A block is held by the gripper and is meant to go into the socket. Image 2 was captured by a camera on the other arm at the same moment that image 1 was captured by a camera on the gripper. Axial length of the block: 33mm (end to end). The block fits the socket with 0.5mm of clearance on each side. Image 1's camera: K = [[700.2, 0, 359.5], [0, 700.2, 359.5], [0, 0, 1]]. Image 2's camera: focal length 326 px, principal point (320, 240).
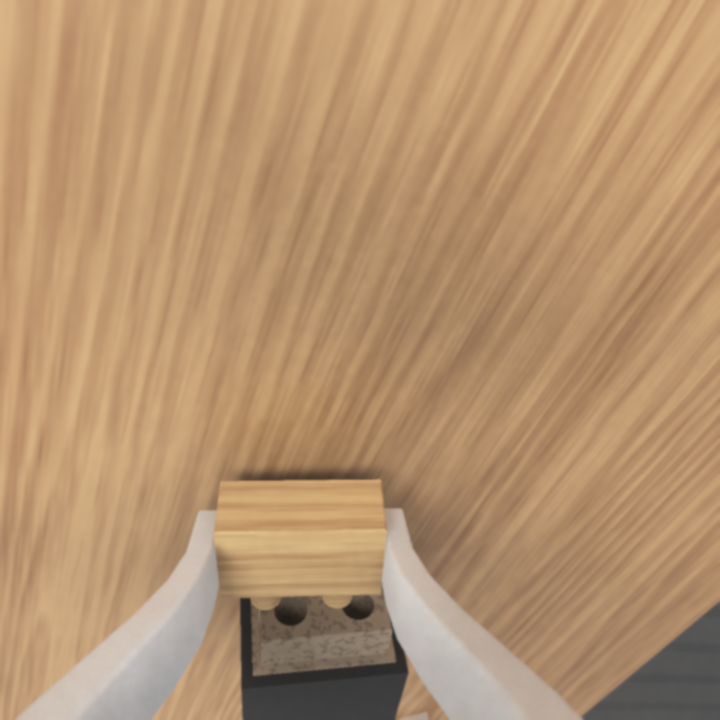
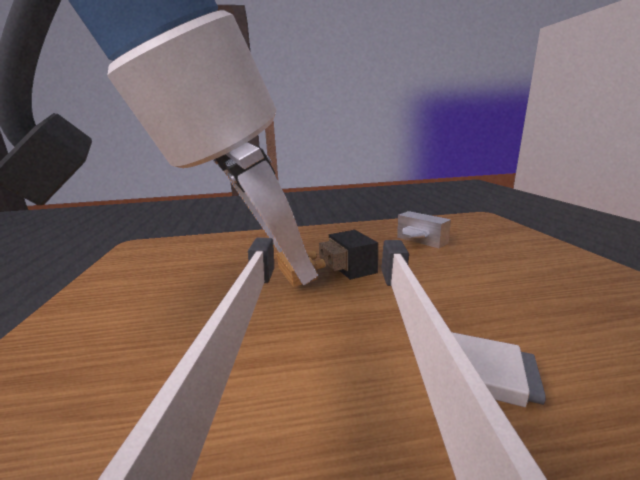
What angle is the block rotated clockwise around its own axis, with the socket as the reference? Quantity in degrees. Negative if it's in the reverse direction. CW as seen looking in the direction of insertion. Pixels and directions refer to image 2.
5
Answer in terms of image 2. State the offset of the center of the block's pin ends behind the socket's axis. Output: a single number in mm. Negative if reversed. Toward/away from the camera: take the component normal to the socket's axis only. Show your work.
Image 2: leading end at (319, 258), socket at (326, 256)
Image 1: leading end at (301, 597), socket at (324, 607)
Let g be the gap along the axis, d the offset away from image 2's camera, and s the offset downward in image 2
s ≈ 0.9 mm
In image 2 it looks 5.9 mm out along the axis: 0.93 g + 0.37 d = 5.9
In image 1 it looks -5.7 mm across the axis (right is positive): 0.8 d - 0.6 s = -5.7
Solving: g = 8.9 mm, d = -6.4 mm
Final answer: -6.4
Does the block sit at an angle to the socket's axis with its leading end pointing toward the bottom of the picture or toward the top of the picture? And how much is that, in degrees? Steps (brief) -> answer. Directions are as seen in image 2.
Leading end at (319, 258)
30 mm back along its center line: (287, 268)
If it were straight, that would be at (286, 265)
The difference has a component of 3.2 px toward the bottom of the picture
At about 1.2 px/mm, that's 3.2 / 1.2 = 2.7 mm
Its rear end leans asin(2.7 / 30) = 5° that way, so its leading end points toward the top of the picture
Final answer: up, 5°
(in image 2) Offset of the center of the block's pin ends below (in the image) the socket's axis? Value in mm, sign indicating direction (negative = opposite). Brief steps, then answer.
Leading end at (319, 258), socket at (326, 256)
Gap along the axis ≈ 9.0 mm
Pushed straight in, it lands at (328, 256)
Its miss has a component of 1.0 px toward the bottom of the picture
Scale that way ≈ 1.13 px/mm
Offset = 1.0 / 1.13 = 0.9 mm
Final answer: 0.9
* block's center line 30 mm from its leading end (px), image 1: (301, 512)
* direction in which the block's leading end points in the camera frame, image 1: [-0.05, 0.81, 0.59]
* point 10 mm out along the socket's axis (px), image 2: (315, 258)
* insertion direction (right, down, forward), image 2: [0.92, -0.17, 0.36]
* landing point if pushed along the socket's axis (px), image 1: (300, 616)
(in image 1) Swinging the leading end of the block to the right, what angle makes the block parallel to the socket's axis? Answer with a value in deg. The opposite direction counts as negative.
-3
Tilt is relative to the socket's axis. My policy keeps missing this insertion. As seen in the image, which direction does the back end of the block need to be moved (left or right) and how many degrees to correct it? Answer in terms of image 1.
Right, 3 degrees
